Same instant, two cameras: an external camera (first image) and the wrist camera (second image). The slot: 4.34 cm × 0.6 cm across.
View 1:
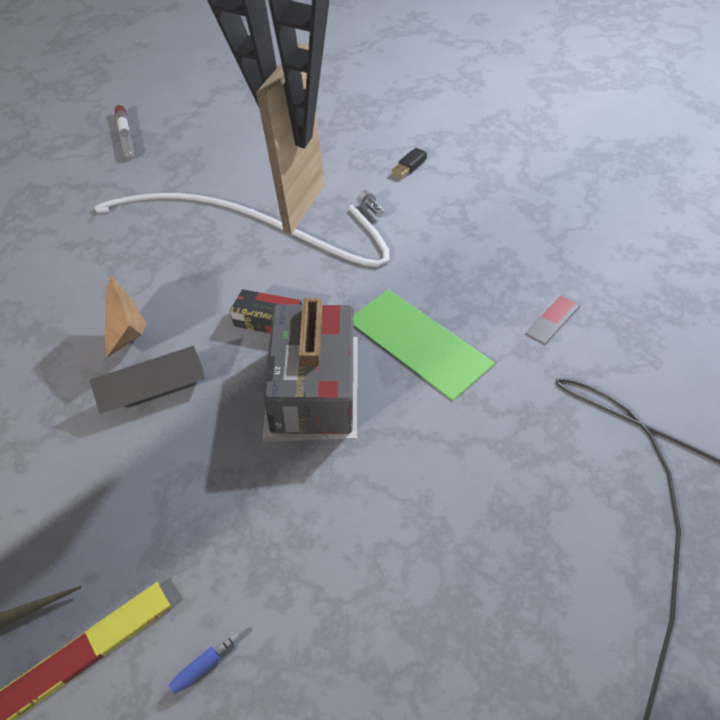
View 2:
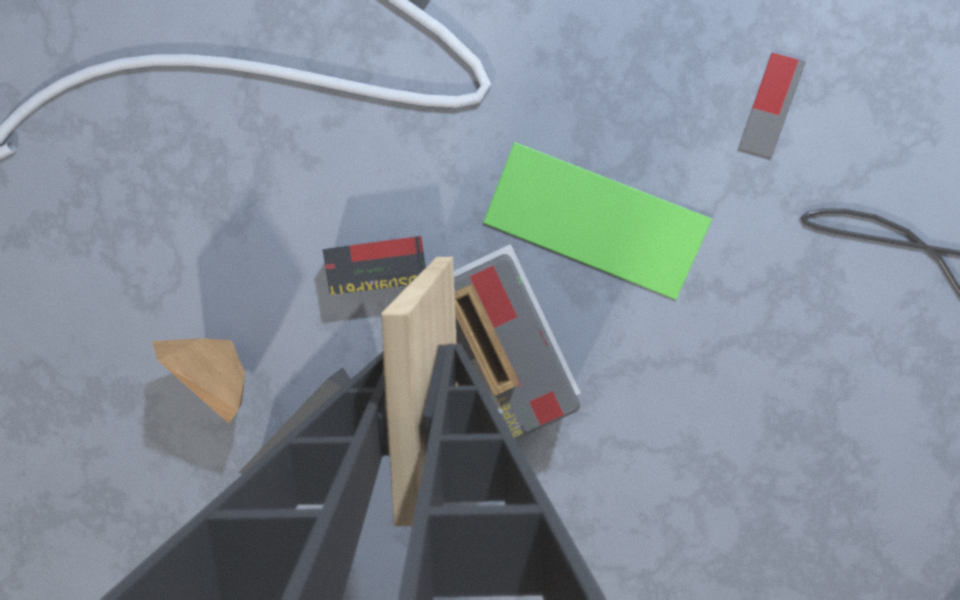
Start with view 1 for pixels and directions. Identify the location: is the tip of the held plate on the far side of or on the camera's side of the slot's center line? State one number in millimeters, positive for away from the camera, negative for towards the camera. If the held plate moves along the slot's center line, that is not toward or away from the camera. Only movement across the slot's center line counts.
21

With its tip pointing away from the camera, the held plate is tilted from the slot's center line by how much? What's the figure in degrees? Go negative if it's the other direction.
4

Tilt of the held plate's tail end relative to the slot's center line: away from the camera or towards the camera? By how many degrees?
Towards, 4 degrees

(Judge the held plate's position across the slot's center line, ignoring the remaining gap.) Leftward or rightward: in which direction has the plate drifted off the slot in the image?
Rightward

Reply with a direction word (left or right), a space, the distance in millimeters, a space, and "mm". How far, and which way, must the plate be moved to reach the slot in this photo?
left 1 mm

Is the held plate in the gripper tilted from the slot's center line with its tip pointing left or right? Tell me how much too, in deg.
Right, 4 degrees

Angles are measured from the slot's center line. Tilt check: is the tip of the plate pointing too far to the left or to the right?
right

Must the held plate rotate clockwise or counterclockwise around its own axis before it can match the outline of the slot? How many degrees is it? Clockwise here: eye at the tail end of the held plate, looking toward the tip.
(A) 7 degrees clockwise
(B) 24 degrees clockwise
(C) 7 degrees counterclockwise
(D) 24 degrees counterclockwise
D
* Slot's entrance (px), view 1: (310, 325)
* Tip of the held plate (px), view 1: (304, 208)
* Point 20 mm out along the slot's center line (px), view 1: (309, 304)
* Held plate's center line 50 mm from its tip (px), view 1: (293, 135)
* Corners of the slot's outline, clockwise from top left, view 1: (307, 301), (316, 301), (313, 351), (304, 351)
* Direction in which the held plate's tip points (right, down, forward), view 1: [0.05, 0.57, 0.82]
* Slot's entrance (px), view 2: (482, 341)
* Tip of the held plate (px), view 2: (447, 322)
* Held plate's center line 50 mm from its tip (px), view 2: (427, 366)
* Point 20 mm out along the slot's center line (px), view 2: (481, 348)
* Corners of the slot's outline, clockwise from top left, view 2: (455, 300), (468, 294), (509, 381), (497, 386)
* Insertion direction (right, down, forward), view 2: [0.03, -0.10, 1.00]
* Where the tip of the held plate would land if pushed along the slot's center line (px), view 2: (461, 299)
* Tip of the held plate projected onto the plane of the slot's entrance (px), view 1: (310, 302)
